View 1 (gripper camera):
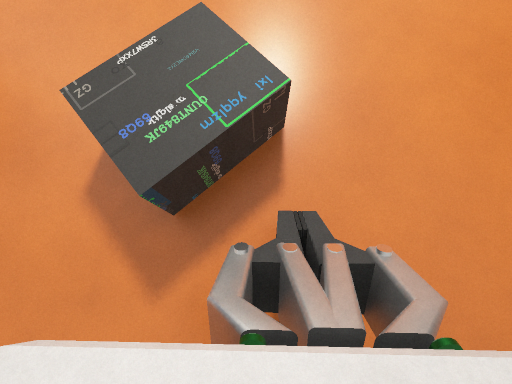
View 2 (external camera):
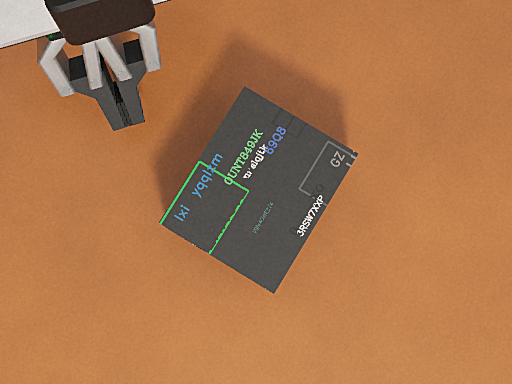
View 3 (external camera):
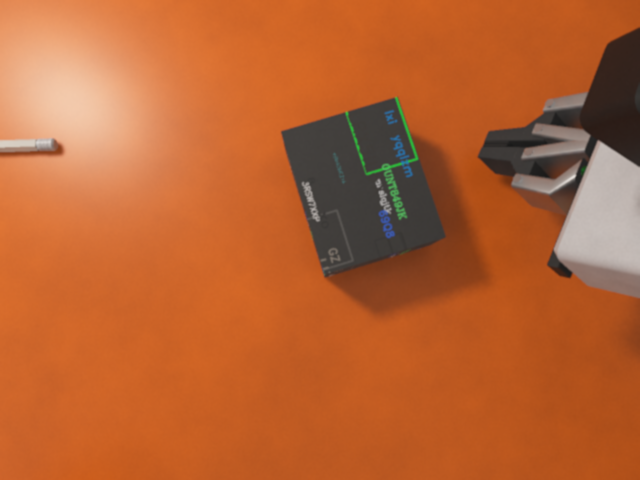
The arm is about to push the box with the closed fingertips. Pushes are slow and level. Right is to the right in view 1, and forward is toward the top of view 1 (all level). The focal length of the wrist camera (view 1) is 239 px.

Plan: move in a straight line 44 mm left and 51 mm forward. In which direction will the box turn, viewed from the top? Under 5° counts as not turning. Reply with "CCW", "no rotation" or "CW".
no rotation
